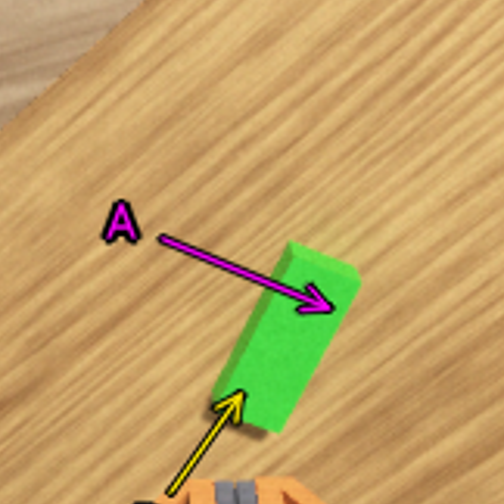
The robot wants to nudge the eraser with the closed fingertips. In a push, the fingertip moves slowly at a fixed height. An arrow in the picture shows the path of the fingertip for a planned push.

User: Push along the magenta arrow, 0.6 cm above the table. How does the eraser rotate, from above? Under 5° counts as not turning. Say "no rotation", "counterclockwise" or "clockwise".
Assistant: clockwise
